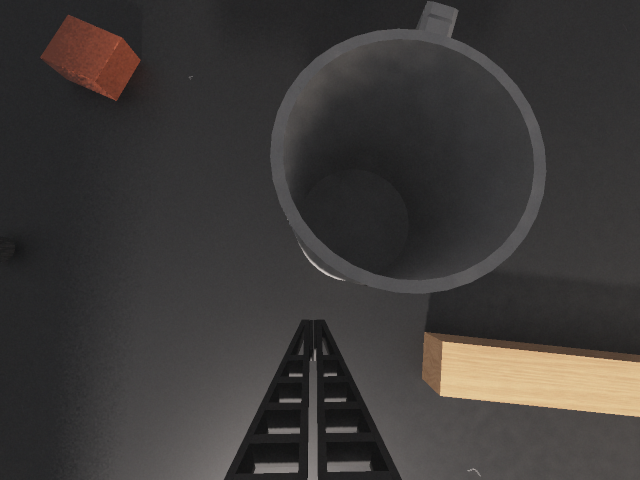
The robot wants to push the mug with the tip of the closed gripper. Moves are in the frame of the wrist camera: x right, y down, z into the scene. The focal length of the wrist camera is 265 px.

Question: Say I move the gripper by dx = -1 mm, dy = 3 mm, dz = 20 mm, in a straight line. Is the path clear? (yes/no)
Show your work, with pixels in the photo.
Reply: Path of the gripper's tip: (313, 325) to (313, 318)
Height above the table: 55 mm to 35 mm
Nothing is in the way.
Answer: yes

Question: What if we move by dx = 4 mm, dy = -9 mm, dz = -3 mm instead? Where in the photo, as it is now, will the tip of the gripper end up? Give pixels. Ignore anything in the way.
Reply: (321, 306)

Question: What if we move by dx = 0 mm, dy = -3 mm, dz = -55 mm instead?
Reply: (306, 390)

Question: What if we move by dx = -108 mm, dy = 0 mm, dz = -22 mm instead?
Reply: (5, 345)

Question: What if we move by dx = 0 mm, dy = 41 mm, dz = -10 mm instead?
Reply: (312, 436)

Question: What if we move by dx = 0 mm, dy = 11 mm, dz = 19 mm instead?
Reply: (314, 334)

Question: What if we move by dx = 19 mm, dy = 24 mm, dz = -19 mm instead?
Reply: (364, 409)

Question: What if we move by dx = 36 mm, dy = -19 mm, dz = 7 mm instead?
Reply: (391, 278)

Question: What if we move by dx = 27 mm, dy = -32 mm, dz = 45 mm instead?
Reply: (359, 248)
